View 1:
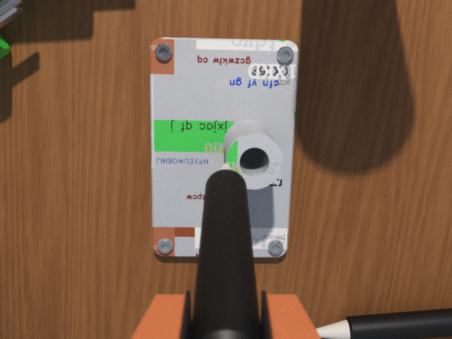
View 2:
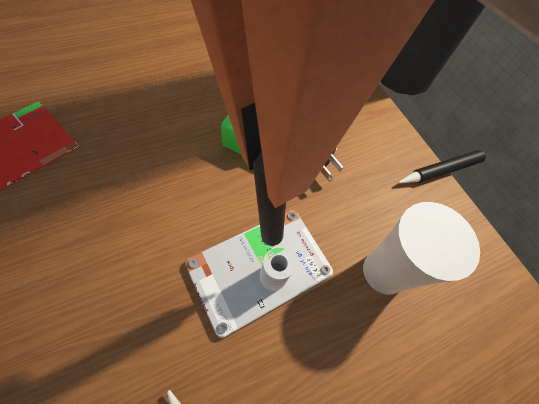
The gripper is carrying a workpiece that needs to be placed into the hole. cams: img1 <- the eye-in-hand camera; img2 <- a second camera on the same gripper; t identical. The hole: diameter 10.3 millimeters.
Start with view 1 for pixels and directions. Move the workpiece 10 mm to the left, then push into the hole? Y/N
No. That move goes the wrong way. Swing the workpiece's back end 6 deg toward the top of the picture, pivoting on its tip. Move the workpiece 10 mm to the right. Then guide it straight in.
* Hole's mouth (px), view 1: [254, 162]
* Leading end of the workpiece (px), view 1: [225, 165]
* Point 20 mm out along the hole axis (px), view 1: [259, 177]
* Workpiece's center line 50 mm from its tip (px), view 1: [225, 237]
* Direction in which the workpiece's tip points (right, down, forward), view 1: [0.00, -0.35, 0.94]
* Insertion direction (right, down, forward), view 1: [-0.03, -0.24, 0.97]
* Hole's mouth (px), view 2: [279, 263]
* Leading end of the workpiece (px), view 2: [272, 246]
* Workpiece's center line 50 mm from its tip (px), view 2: [271, 213]
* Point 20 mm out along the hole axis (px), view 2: [283, 252]
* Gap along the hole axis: 6 mm
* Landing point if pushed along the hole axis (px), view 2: [271, 249]
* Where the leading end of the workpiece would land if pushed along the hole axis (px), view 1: [225, 161]
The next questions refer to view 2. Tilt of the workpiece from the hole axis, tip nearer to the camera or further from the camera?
Further
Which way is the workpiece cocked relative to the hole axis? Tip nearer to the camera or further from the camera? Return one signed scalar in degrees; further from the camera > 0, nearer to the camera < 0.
4
